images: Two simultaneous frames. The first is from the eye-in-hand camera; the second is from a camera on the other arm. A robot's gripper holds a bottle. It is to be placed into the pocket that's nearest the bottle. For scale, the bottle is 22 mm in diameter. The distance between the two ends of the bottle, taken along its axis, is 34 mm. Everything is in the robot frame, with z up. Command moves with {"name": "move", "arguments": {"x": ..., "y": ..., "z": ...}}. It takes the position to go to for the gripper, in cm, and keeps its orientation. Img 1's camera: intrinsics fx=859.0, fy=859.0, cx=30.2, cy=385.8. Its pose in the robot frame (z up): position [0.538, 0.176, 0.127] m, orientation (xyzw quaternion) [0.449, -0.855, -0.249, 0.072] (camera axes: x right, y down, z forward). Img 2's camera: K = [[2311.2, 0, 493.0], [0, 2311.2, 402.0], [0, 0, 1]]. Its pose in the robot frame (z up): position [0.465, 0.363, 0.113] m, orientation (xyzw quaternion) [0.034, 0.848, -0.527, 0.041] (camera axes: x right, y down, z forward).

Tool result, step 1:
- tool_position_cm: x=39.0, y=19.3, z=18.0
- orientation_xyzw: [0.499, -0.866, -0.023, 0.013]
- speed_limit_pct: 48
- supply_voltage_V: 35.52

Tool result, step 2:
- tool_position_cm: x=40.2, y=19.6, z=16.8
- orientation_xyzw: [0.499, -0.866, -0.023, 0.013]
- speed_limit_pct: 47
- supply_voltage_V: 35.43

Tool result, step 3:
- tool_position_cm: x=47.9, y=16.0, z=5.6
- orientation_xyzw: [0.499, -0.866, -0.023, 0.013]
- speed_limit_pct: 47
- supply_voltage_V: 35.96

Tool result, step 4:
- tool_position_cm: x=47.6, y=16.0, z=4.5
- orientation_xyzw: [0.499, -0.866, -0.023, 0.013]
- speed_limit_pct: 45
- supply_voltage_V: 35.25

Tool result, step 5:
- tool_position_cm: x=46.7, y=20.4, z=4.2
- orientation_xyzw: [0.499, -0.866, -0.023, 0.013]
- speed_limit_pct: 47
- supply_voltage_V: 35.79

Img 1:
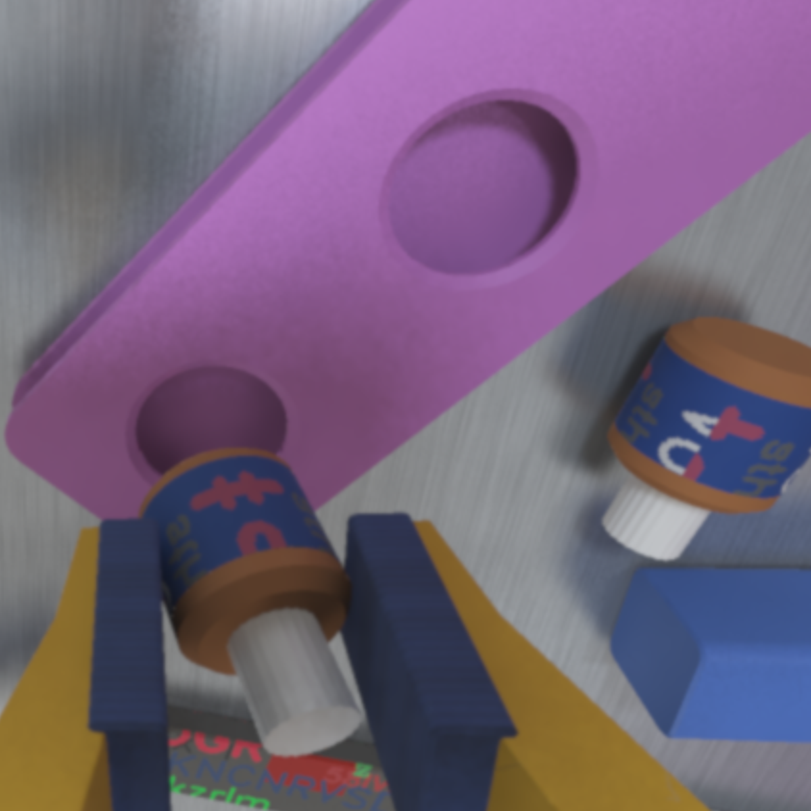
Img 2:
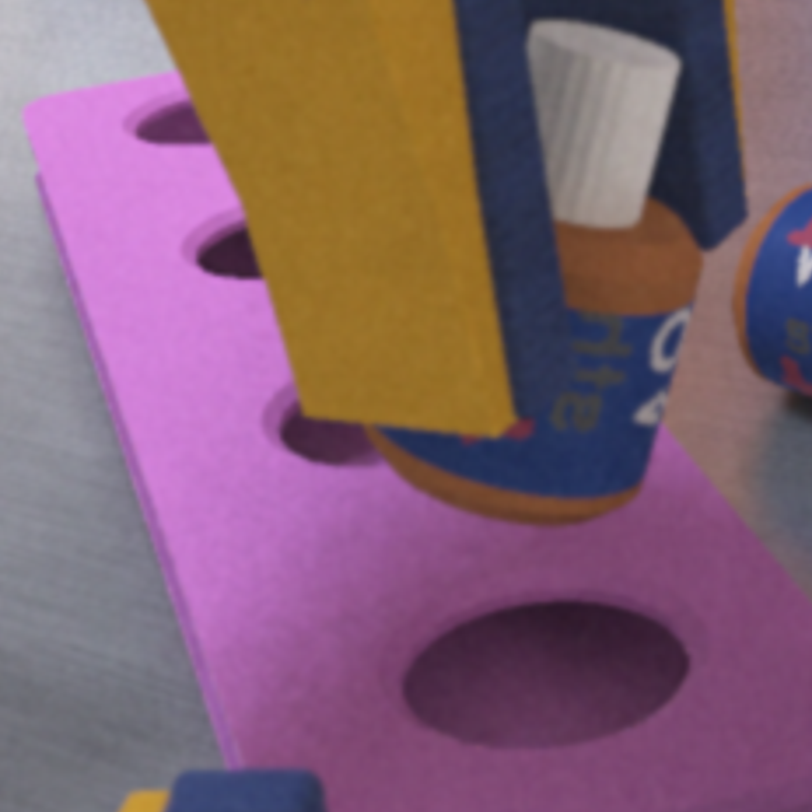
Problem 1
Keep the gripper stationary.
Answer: {"name": "move", "arguments": {"x": 46.7, "y": 20.4, "z": 4.2}}

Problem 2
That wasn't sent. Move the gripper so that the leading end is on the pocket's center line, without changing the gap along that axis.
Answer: {"name": "move", "arguments": {"x": 46.5, "y": 20.4, "z": 4.2}}

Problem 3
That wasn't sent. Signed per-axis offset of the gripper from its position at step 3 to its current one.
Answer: x=-1.2, y=4.4, z=-1.4

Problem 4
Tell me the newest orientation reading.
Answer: [0.499, -0.866, -0.023, 0.013]
